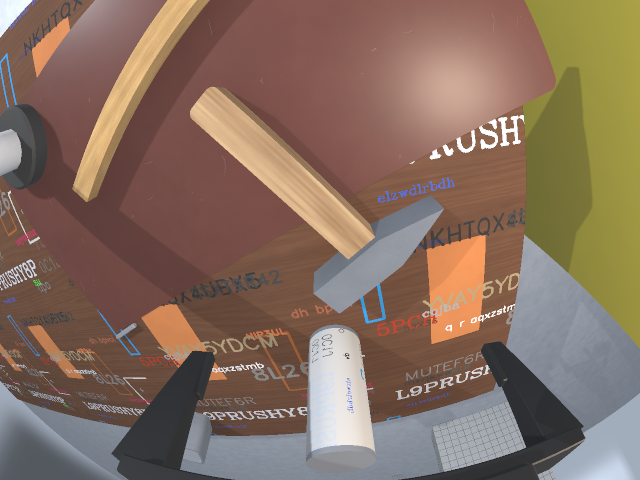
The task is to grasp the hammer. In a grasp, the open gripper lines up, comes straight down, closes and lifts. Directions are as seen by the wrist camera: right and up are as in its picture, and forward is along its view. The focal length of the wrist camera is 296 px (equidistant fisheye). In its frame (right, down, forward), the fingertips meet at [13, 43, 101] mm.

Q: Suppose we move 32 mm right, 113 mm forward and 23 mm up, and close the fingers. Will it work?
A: No.

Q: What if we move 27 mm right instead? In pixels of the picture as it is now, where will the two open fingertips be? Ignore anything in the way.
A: [284, 359] and [530, 338]
